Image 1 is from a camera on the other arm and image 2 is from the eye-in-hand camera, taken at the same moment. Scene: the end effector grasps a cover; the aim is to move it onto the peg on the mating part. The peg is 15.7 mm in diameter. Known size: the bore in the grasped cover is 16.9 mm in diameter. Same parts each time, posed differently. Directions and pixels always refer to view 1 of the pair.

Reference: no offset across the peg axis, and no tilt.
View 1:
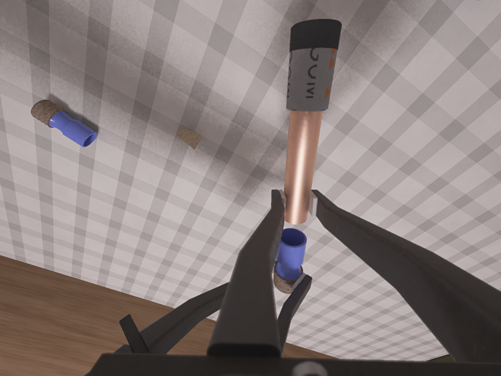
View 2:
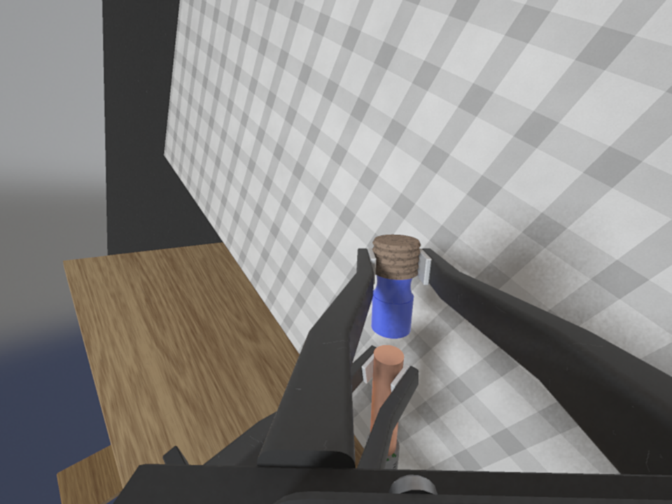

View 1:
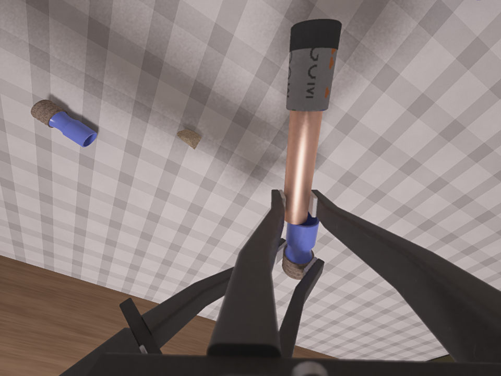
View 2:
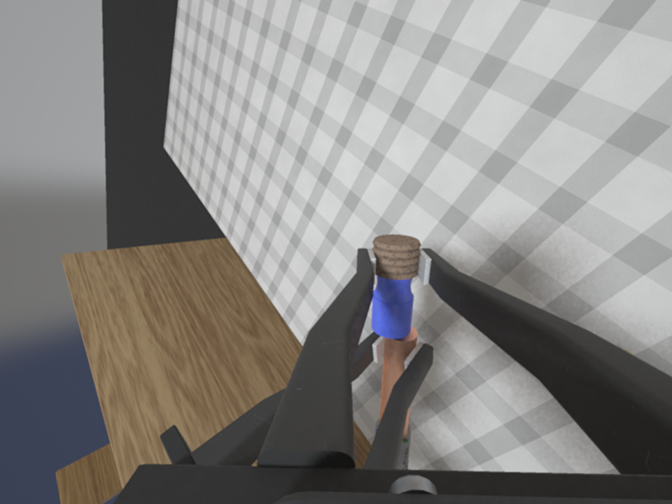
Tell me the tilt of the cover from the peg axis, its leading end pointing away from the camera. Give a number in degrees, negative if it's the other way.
0

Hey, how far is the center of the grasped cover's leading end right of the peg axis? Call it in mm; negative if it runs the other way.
5.6

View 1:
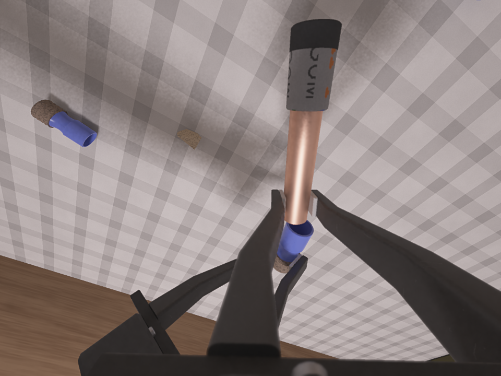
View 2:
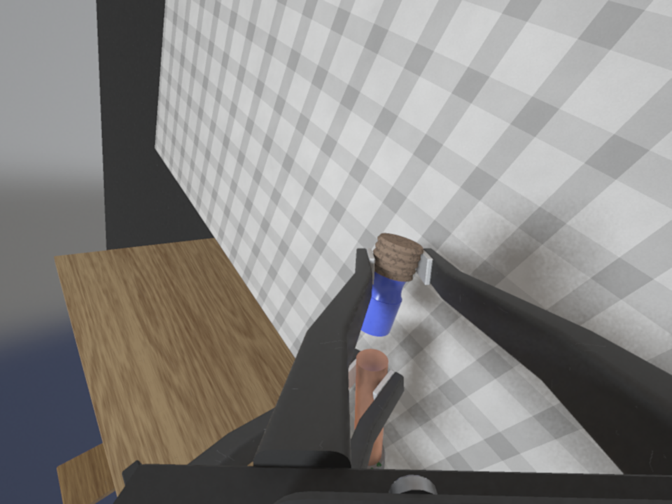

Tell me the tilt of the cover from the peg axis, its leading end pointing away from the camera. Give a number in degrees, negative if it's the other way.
-6

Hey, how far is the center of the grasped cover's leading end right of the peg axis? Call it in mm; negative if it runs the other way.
4.5
